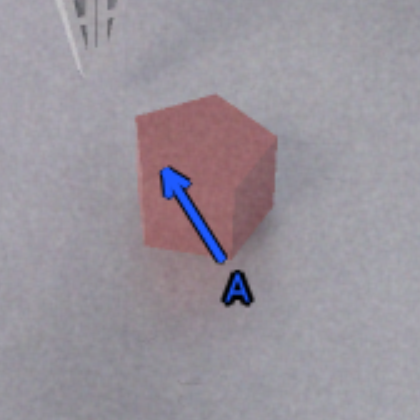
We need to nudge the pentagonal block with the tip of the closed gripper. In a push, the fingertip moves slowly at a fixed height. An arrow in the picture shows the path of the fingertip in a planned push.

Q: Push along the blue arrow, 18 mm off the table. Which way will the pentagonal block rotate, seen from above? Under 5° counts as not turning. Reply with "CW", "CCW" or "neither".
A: CW
